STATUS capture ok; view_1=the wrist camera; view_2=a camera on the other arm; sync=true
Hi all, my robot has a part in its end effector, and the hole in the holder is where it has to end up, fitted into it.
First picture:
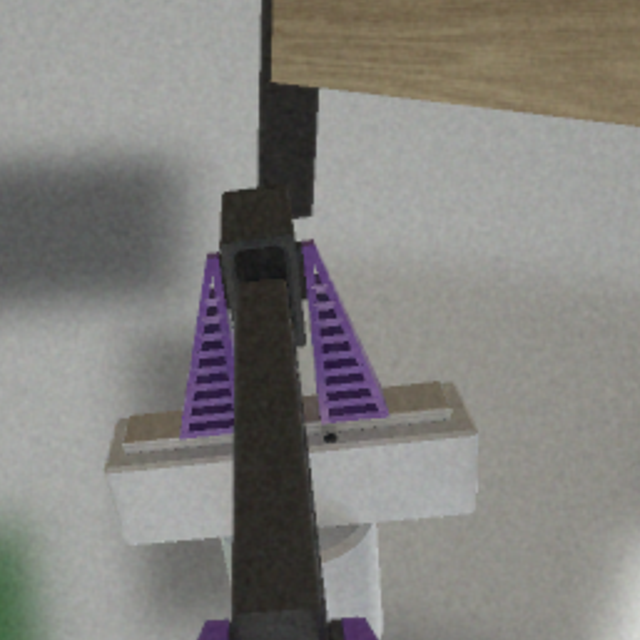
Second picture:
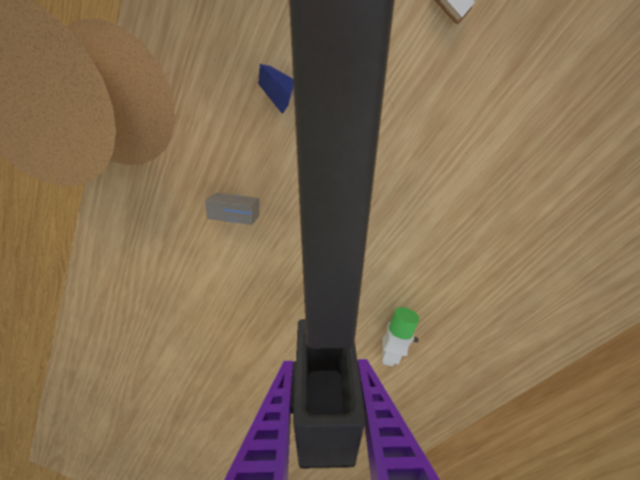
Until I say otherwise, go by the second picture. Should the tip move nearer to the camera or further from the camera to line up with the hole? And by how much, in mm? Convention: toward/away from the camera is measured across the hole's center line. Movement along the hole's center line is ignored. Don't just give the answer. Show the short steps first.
The second picture: tip at [328, 306], hole at [326, 363]
The first picture: tip at [266, 328], hole at [264, 297]
Let g be the gap along the axis, d the offset away from the second picture's camera, and s the offset to the right in the second picture
s ≈ 0.0 mm
In the second picture it looks 18.3 mm out along the axis: 0.5 g + 0.86 d = 18.3
In the first picture it looks 9.1 mm out along the axis: 0.51 g - 0.86 d = 9.1
Solving: g = 27.1 mm, d = 5.5 mm
Final answer: 5.5 mm nearer
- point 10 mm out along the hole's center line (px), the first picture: [265, 313]
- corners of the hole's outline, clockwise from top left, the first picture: [232, 253], [283, 246], [294, 339], [247, 344]
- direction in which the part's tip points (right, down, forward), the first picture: [0.02, -0.57, 0.82]
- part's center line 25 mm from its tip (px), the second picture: [329, 249]
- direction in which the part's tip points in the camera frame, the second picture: [0.00, 0.80, 0.60]
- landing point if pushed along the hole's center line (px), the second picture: [327, 351]
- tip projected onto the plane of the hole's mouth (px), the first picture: [263, 283]
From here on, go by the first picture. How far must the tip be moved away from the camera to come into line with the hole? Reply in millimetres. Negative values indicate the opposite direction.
5.4
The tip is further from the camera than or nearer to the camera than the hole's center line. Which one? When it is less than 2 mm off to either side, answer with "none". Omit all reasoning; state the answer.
nearer
